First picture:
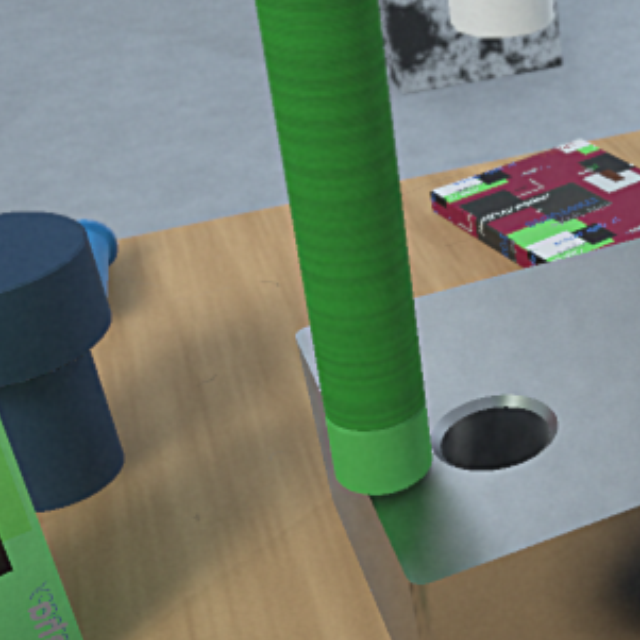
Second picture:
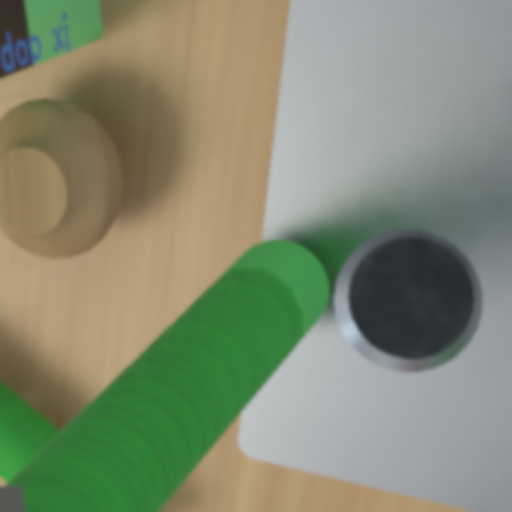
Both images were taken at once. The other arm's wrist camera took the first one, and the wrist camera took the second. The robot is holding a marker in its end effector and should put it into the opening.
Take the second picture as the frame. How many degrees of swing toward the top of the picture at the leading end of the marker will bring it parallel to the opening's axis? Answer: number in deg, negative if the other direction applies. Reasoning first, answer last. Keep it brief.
Leading end at (281, 286)
50 mm back along its center line: (158, 418)
If it were straight, that would be at (148, 399)
The difference has a component of 16.5 px toward the bottom of the picture
At about 7.08 px/mm, that's 16.5 / 7.08 = 2.3 mm
Its rear end leans asin(2.3 / 50) = 3° that way, so its leading end points toward the top of the picture
=> -3

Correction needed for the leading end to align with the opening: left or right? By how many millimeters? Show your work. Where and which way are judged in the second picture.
Leading end at (281, 286), opening at (406, 302)
Gap along the axis ≈ 0.5 mm
Pushed straight in, it lands at (282, 285)
Its miss has a component of 125.7 px left
Scale that way ≈ 6.51 px/mm
Offset = 125.7 / 6.51 = 19.3 mm
=> right, 19.3 mm

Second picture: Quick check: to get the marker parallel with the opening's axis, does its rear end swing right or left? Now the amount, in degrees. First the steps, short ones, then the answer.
Leading end at (281, 286)
50 mm back along its center line: (158, 418)
If it were straight, that would be at (148, 399)
The difference has a component of 11.8 px right
At about 7.23 px/mm, that's 11.8 / 7.23 = 1.6 mm
Its rear end leans asin(1.6 / 50) = 2° that way, so its leading end points left
=> left, 2 degrees
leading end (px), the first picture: (384, 467)
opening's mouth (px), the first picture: (494, 431)
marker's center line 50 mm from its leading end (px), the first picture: (347, 205)
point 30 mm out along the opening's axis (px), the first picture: (473, 283)
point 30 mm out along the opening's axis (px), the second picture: (343, 370)
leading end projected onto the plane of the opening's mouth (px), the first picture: (385, 470)

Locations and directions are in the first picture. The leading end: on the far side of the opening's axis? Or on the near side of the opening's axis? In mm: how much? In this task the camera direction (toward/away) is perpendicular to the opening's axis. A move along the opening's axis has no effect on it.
near side, 4.7 mm
